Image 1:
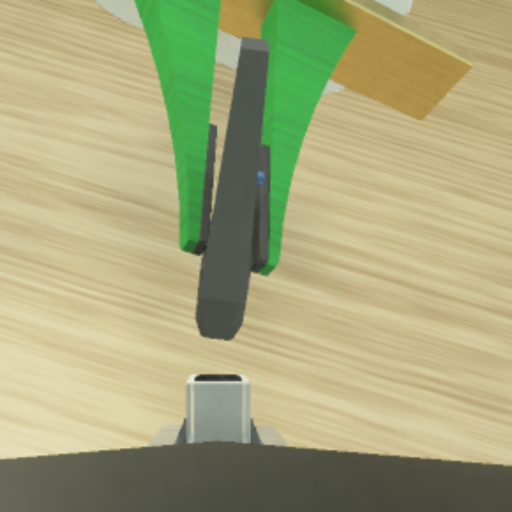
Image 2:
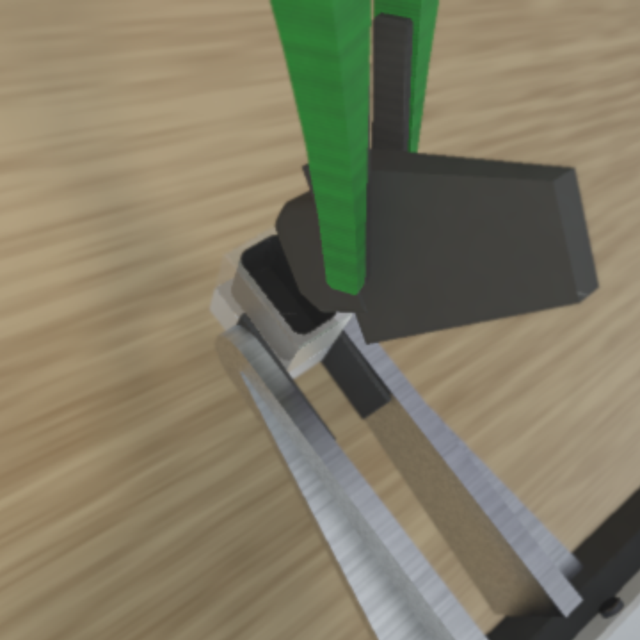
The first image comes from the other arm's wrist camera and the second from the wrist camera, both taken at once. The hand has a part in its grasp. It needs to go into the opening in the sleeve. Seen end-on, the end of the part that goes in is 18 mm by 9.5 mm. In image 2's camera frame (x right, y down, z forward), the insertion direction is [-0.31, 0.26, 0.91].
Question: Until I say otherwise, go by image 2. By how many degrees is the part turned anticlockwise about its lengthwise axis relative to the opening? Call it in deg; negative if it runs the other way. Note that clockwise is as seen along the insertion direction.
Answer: -1
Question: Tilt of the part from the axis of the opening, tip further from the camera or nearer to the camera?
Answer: Further
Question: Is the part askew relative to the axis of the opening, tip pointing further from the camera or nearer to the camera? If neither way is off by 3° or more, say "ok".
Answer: Further
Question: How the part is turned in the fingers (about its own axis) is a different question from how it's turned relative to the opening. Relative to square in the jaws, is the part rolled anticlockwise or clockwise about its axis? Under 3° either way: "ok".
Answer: Clockwise
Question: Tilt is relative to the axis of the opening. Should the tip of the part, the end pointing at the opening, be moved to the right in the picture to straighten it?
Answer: Yes
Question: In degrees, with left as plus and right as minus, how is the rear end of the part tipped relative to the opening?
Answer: -31°
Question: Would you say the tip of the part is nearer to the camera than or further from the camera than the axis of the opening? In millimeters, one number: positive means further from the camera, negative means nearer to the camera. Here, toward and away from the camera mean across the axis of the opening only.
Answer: 0.0
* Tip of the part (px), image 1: (218, 322)
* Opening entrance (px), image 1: (218, 377)
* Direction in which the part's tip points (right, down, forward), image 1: [-0.11, 0.79, 0.60]
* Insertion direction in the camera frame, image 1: [0.00, 1.00, 0.09]
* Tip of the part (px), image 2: (304, 251)
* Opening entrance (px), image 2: (289, 283)
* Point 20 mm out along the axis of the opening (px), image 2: (316, 225)
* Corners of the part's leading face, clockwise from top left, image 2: (271, 220), (305, 203), (333, 280), (302, 299)
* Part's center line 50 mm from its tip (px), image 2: (567, 237)
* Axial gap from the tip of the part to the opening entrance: 11.8 mm
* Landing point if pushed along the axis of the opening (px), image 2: (289, 283)
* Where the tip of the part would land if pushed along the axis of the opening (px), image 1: (218, 377)
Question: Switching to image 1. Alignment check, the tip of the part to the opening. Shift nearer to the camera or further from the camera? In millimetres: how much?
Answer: 0.0 mm
